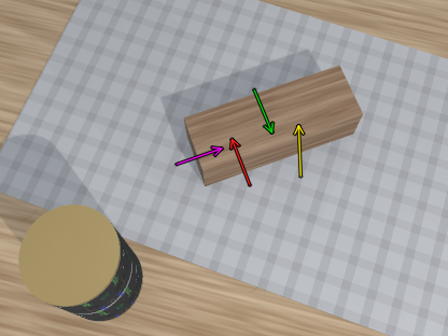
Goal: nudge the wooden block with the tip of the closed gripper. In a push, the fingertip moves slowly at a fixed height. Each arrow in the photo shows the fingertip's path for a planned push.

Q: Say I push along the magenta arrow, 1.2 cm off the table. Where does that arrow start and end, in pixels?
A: From (176, 164) to (221, 148)

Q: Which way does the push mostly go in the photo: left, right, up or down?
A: right

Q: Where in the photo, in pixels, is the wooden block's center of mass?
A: (272, 126)

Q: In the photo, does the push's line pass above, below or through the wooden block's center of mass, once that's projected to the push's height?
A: Through it

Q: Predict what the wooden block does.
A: It slides along with almost no turn.
